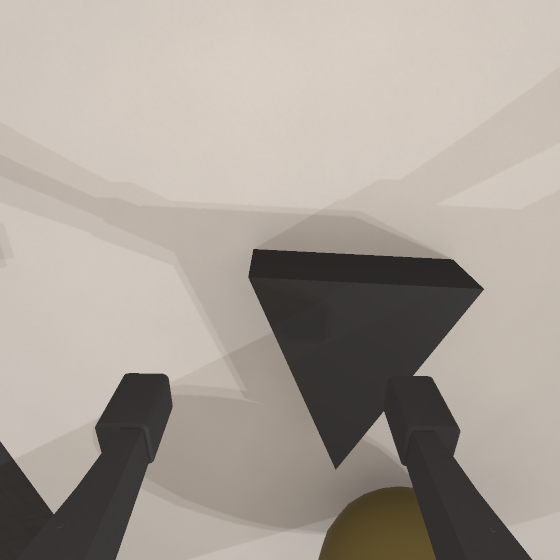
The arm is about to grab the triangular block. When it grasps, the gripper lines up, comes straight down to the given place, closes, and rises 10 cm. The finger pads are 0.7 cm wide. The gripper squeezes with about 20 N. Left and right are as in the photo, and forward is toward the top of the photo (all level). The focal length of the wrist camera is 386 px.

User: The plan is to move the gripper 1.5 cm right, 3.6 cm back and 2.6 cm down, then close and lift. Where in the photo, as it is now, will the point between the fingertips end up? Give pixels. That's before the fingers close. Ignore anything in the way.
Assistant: (326, 425)

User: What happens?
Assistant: It's held firmly, and lifts cleanly.

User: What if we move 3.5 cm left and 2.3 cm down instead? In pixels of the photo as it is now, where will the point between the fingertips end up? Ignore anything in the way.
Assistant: (149, 332)
